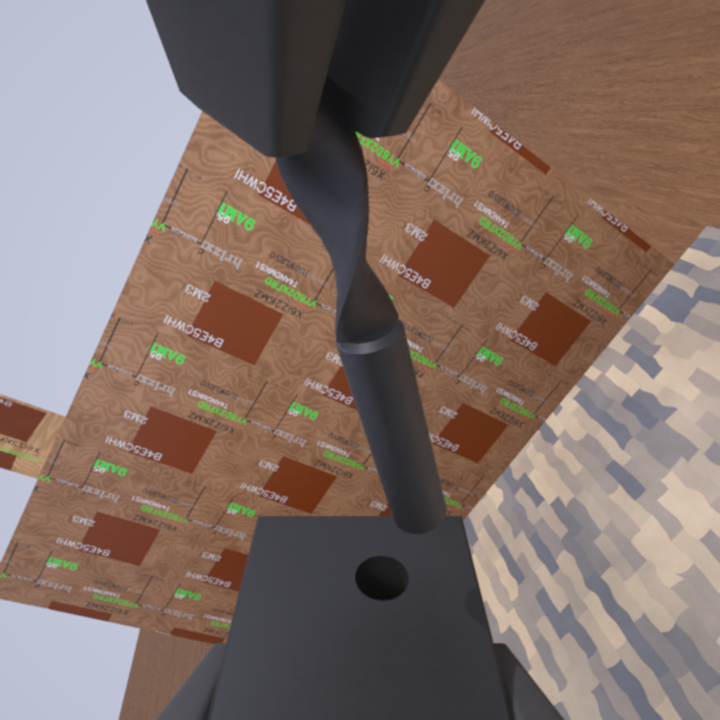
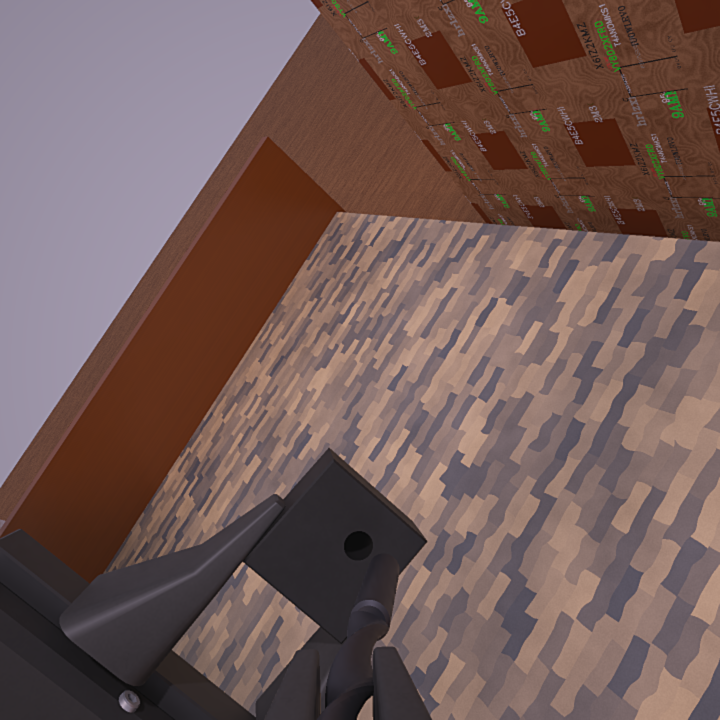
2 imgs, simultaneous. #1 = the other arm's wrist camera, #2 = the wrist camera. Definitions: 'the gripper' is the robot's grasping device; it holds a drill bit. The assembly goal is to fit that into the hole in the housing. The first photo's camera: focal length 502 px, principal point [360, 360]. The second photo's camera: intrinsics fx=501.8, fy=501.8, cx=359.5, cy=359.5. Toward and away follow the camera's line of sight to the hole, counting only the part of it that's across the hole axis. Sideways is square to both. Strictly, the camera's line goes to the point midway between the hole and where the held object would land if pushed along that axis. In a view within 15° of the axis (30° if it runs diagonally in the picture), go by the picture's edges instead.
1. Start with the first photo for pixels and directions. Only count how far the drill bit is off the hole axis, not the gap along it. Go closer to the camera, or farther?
Closer.
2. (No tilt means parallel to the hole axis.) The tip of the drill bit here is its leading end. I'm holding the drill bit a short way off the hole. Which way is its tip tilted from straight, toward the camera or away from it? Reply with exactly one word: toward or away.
away
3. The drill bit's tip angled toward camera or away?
away
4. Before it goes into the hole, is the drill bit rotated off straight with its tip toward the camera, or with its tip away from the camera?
It's rotated with its tip away from the camera.
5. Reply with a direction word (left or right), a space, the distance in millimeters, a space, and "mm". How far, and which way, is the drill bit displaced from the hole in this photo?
right 4.9 mm
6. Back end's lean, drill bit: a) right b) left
b
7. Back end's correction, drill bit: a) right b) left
a
